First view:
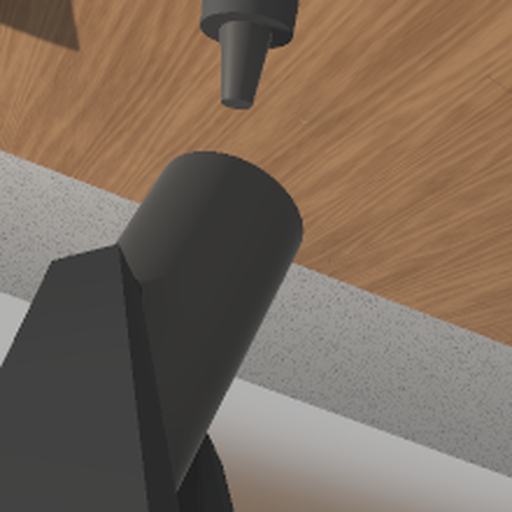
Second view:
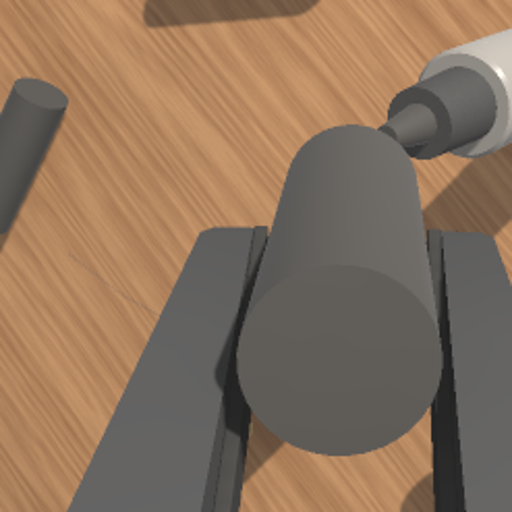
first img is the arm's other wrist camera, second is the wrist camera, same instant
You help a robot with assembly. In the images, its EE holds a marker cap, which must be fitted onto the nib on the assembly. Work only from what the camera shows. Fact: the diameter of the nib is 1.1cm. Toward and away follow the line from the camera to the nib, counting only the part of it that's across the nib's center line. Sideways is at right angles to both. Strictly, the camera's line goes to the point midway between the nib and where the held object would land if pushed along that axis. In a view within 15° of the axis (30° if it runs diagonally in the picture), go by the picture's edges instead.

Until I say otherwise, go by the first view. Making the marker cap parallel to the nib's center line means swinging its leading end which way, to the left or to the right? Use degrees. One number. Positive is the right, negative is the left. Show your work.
Leading end at (230, 209)
10 mm back along its center line: (189, 281)
If it were straight, that would be at (217, 310)
The difference has a component of 31.5 px to the left
At about 10.7 px/mm, that's 31.5 / 10.7 = 2.9 mm
Its back end leans asin(2.9 / 10) = 17° that way, so its leading end points to the right
Final answer: -17
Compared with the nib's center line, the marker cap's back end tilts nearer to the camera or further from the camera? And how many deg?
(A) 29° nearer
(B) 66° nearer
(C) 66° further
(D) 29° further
A
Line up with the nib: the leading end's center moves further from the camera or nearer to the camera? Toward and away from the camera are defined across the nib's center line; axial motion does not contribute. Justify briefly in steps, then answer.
The first view: leading end at (230, 209), nib at (236, 104)
The second view: leading end at (351, 188), nib at (386, 138)
Let g be the gap along the axis, d the offset away from the first view's camera, and s the offset to the right in the first view
s ≈ 0.8 mm
In the first view it looks 10.2 mm out along the axis: 0.95 g + 0.32 d = 10.2
In the second view it looks 3.7 mm across the axis (down is positive): -0.85 d + 0.53 s = 3.7
Solving: g = 12.0 mm, d = -3.9 mm
Final answer: further
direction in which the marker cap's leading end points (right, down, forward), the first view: [0.40, -0.64, 0.66]
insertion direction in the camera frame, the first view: [0.13, -0.95, 0.27]
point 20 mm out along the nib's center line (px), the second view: (289, 181)
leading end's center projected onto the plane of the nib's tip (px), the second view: (406, 161)
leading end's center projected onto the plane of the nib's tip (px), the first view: (246, 92)
